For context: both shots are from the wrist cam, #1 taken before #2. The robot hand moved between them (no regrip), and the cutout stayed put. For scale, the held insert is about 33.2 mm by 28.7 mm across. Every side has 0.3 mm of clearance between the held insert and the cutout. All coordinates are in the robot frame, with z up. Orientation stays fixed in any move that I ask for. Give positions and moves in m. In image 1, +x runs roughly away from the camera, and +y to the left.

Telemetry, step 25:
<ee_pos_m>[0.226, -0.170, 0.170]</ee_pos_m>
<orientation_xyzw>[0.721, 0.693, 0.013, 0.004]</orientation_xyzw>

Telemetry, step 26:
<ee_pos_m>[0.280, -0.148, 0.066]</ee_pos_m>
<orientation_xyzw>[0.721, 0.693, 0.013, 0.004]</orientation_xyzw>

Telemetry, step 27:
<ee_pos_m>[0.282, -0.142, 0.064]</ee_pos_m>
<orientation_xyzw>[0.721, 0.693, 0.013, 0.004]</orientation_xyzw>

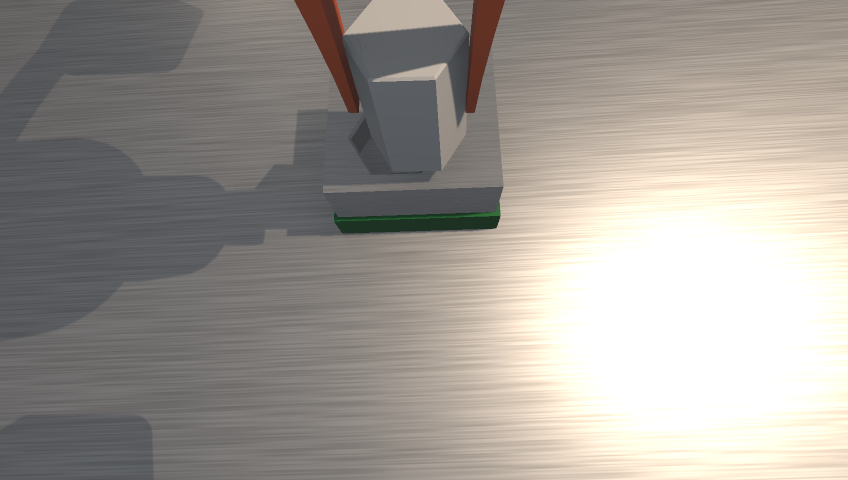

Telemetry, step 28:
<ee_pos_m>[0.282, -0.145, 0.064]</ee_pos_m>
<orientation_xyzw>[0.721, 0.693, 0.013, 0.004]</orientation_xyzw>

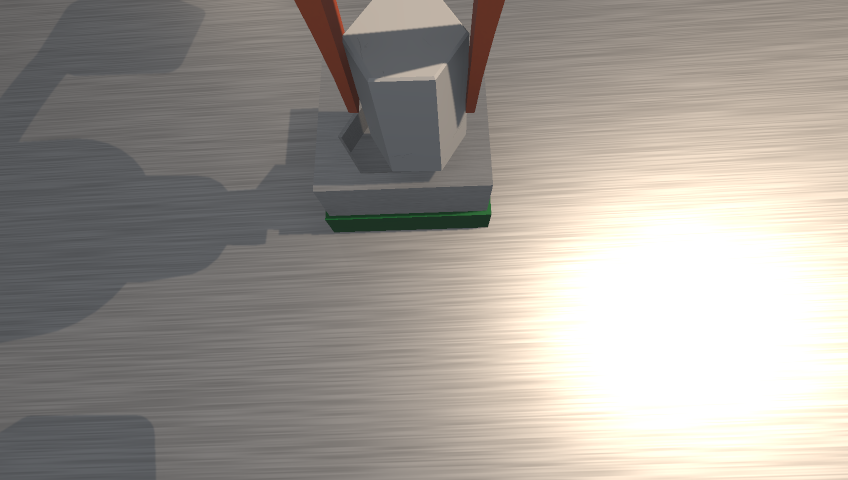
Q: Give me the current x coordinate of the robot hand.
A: 0.282 m
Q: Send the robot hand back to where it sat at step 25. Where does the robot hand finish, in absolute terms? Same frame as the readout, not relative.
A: [0.226, -0.170, 0.170]
